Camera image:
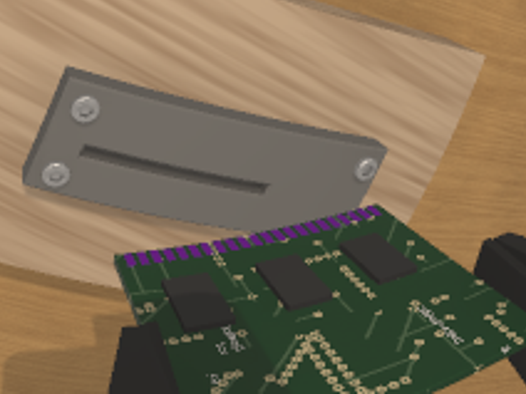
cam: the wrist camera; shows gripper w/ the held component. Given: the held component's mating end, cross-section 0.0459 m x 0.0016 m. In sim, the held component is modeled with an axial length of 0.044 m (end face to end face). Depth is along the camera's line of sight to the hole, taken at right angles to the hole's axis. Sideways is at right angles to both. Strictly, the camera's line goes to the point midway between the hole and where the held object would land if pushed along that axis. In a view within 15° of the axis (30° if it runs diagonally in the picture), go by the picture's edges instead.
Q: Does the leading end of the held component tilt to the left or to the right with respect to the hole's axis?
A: left
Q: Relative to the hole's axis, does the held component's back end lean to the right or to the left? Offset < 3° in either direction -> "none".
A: right
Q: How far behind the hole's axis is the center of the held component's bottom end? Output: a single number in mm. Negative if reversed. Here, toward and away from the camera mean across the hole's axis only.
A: -11
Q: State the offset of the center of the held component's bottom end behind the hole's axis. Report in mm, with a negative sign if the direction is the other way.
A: -11
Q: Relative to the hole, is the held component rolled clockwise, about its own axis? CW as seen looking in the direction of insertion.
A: no
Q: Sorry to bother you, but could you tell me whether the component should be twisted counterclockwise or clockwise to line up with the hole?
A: Clockwise
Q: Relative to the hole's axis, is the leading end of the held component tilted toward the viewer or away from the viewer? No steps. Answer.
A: away
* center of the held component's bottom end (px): (255, 236)
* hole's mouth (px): (180, 174)
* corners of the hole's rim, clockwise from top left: (85, 146), (269, 186), (264, 196), (80, 156)
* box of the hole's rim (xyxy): [80, 146, 269, 196]
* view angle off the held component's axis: 39.6°
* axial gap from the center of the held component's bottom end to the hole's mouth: 45 mm
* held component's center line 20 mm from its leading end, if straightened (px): (302, 311)
